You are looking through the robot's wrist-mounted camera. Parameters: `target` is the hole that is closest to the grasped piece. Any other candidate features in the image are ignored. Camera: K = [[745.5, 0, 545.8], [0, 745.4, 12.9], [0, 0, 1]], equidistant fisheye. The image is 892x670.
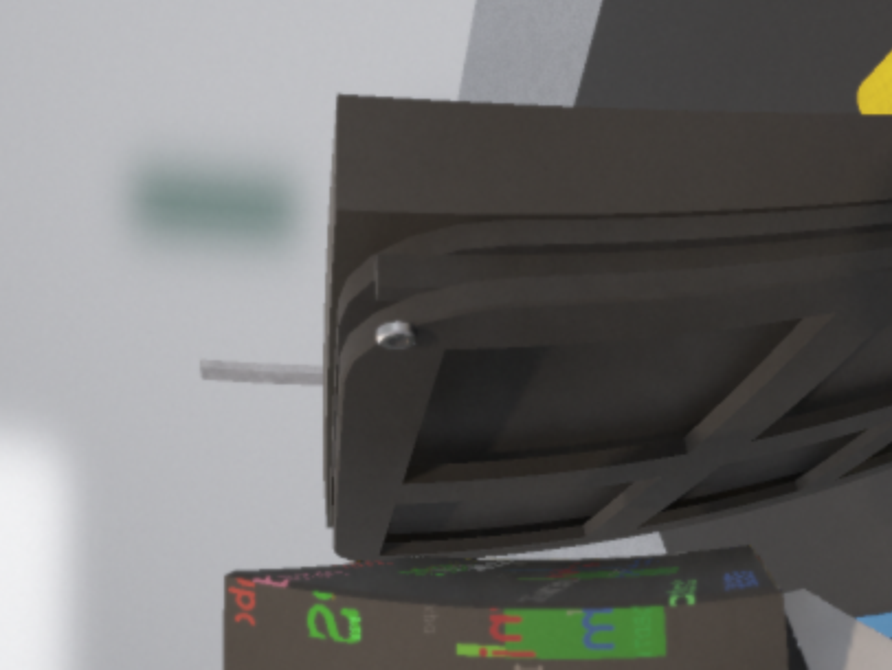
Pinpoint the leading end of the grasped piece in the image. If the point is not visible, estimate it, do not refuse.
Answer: [541, 574]
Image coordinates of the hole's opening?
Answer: [599, 419]
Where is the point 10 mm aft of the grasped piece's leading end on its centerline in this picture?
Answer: [543, 652]
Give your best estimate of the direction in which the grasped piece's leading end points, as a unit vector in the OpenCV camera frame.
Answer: [-0.03, -0.79, 0.61]
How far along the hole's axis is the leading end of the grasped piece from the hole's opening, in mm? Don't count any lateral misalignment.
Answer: 24.6 mm
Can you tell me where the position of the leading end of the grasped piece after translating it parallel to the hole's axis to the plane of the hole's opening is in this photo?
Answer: [505, 395]
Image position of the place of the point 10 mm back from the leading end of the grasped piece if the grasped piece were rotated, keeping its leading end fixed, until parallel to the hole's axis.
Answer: [557, 652]
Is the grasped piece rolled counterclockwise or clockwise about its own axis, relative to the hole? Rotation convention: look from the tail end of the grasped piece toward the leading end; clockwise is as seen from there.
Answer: counterclockwise
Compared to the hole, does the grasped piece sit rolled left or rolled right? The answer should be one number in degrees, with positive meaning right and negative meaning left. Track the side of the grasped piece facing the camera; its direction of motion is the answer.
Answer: -28
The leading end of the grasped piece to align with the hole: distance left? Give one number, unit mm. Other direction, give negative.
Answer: -11.9
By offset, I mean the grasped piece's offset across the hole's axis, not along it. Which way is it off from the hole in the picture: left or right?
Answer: Left
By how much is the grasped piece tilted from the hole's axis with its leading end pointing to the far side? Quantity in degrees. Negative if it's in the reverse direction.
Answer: -13
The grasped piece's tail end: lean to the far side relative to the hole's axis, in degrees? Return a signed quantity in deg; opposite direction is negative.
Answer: 13
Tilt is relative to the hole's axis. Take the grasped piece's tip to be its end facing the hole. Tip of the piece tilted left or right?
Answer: Right
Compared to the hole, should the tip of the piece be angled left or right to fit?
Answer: Left.
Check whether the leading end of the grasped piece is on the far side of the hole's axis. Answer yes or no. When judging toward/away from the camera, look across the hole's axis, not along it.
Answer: no
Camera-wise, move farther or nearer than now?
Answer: Farther
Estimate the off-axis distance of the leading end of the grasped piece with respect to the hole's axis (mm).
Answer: 21.3 mm
